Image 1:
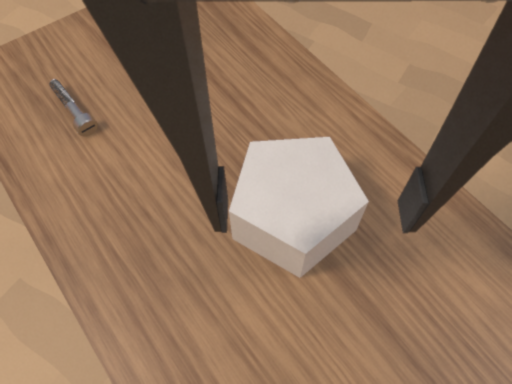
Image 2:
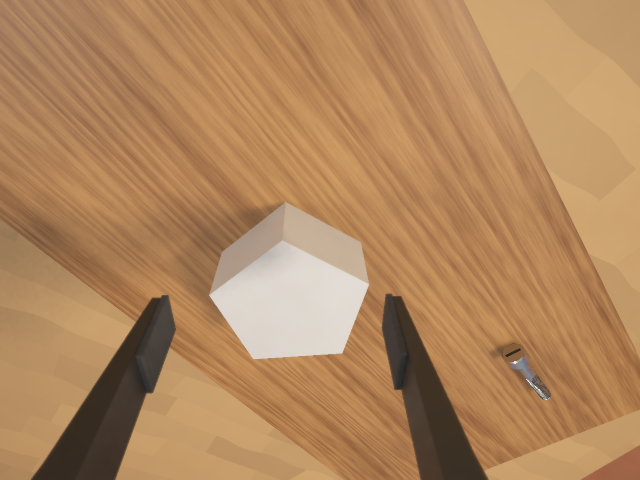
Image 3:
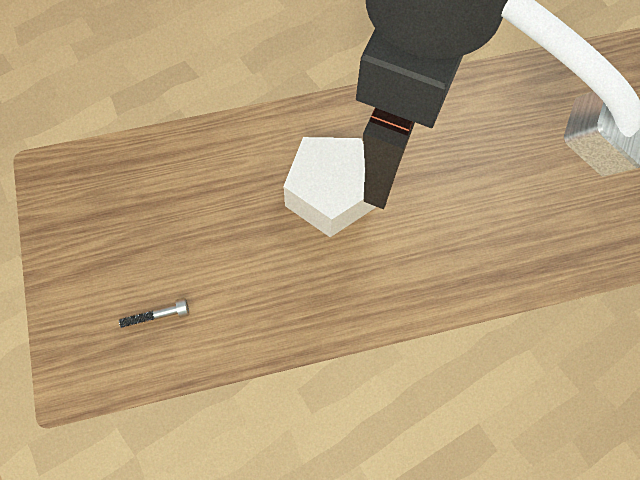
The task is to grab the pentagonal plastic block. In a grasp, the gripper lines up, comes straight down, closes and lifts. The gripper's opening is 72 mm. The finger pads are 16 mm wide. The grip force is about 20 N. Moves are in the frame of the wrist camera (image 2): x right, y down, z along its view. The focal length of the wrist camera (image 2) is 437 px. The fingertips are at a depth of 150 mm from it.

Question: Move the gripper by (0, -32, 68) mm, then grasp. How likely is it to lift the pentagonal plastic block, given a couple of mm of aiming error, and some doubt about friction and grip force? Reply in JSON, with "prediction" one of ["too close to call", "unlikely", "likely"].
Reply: {"prediction": "unlikely"}

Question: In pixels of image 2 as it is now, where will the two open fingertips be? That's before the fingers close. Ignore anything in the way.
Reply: (219, 225) and (364, 225)

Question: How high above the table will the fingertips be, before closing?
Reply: 18 mm

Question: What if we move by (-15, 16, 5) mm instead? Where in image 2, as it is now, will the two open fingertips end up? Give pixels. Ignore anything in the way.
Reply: (135, 356) and (339, 354)

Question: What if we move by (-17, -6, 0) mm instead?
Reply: (122, 295) and (333, 293)

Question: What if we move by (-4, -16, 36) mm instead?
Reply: (191, 261) and (361, 260)

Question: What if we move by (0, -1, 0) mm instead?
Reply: (172, 310) and (383, 308)
